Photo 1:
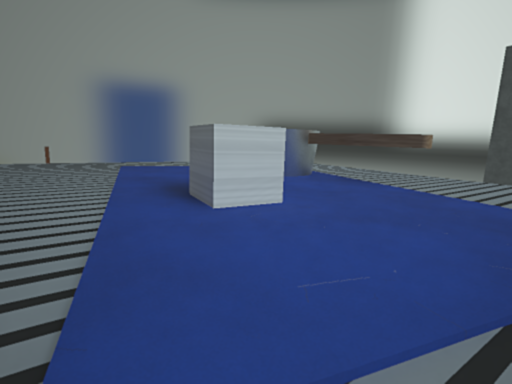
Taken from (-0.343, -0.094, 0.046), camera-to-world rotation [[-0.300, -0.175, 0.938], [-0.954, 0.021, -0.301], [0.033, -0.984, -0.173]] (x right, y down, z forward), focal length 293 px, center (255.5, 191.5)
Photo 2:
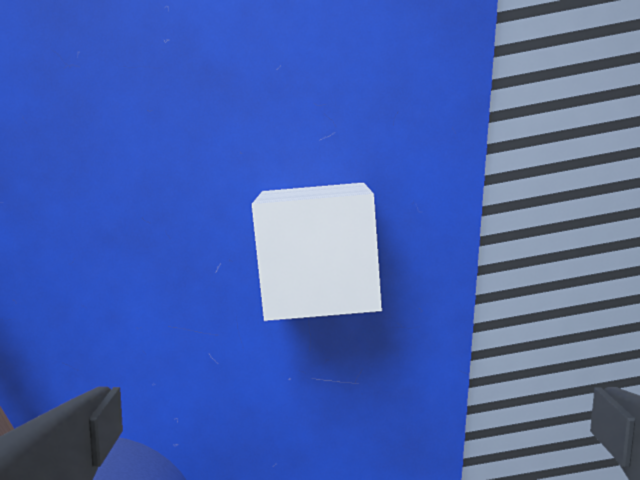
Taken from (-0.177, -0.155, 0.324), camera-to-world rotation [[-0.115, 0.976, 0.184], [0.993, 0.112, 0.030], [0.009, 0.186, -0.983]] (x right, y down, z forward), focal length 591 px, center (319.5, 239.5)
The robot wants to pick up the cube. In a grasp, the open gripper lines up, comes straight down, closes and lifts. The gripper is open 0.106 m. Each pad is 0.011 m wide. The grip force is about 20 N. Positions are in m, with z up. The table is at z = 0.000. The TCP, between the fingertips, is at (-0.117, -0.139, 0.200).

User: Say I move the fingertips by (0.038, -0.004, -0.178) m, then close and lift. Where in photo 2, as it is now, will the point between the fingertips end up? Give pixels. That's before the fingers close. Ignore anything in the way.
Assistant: (316, 318)

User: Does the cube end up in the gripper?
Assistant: No.
